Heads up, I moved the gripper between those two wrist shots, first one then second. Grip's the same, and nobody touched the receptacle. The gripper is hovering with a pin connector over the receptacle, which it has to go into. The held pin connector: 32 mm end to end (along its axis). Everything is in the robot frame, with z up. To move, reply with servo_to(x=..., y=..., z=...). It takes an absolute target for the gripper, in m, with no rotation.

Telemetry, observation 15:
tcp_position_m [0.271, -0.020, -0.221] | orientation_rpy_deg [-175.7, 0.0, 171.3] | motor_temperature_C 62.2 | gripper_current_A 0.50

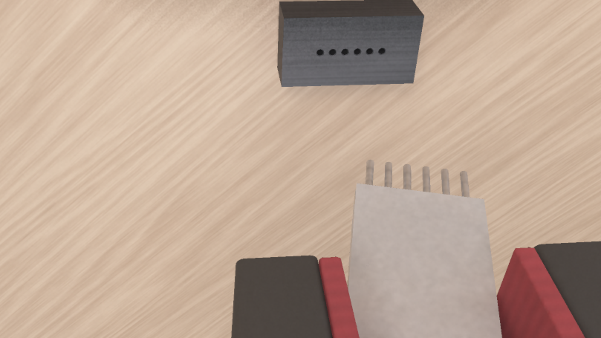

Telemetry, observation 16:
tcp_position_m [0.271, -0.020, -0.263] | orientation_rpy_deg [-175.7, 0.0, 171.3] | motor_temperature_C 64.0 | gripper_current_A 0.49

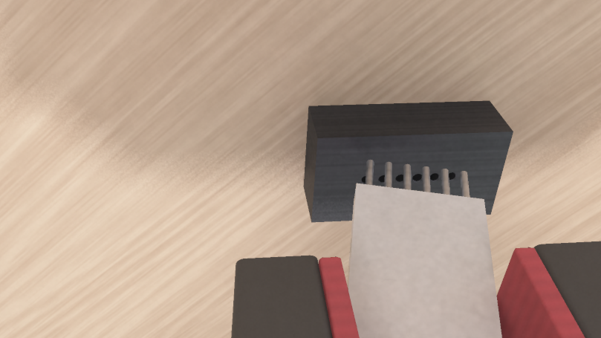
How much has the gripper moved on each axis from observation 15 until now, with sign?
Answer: [0.000, 0.000, -0.042]
